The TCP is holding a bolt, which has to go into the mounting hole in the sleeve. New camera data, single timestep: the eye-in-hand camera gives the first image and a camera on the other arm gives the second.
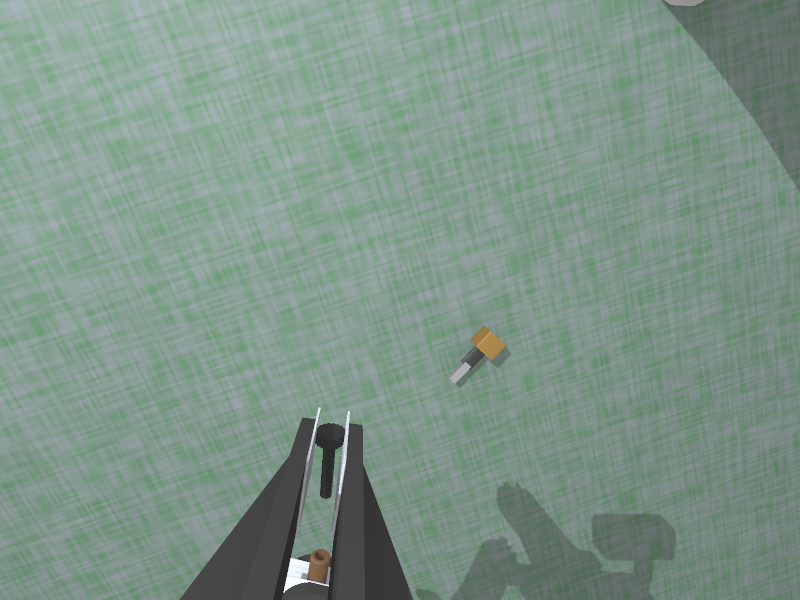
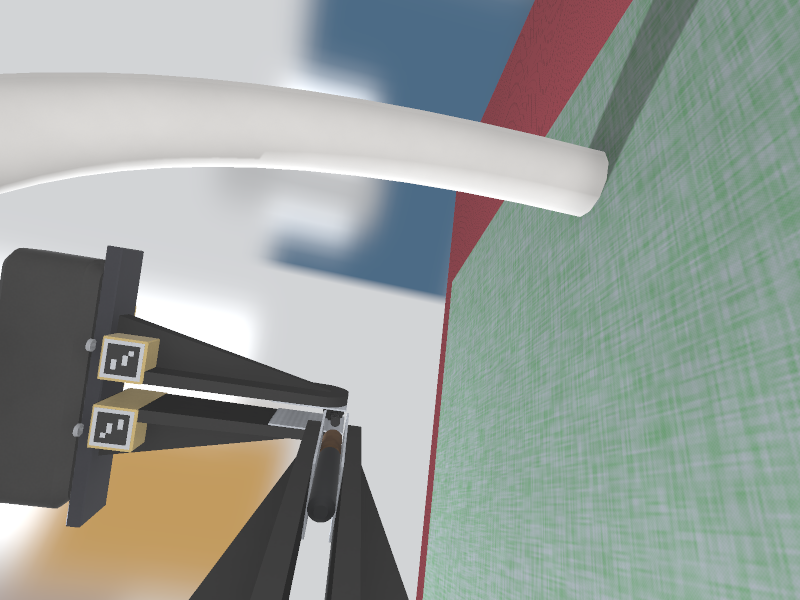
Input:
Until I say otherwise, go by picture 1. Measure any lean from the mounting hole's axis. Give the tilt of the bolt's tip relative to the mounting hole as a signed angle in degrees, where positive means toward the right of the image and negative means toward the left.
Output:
+4°
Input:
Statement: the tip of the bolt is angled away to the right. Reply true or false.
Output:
true
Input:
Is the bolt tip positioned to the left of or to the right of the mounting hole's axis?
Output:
left
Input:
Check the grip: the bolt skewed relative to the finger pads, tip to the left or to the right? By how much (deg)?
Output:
right, 4°
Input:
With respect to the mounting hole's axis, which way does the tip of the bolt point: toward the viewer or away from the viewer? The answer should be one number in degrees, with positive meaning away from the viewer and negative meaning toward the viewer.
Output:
4
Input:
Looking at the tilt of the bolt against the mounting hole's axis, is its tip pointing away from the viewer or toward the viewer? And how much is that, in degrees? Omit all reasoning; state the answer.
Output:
away, 4°
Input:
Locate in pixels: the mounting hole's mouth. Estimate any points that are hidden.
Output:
(320, 555)
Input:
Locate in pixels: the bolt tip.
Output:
(325, 494)
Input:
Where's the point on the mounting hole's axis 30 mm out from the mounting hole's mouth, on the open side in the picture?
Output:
(333, 477)
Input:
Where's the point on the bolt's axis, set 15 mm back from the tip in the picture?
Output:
(328, 455)
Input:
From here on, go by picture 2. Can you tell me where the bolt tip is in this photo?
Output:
(335, 422)
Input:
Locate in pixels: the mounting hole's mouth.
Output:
(332, 438)
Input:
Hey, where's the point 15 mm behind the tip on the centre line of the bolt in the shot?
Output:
(334, 413)
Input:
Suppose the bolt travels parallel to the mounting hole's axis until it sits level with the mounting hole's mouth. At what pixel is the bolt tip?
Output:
(332, 442)
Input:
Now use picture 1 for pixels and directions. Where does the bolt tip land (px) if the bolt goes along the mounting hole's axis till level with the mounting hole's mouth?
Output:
(316, 554)
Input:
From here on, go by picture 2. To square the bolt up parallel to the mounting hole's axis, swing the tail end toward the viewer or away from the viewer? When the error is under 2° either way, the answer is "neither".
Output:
toward
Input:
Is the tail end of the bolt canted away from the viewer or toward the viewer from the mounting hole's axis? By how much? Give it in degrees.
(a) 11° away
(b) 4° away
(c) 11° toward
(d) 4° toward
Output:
b
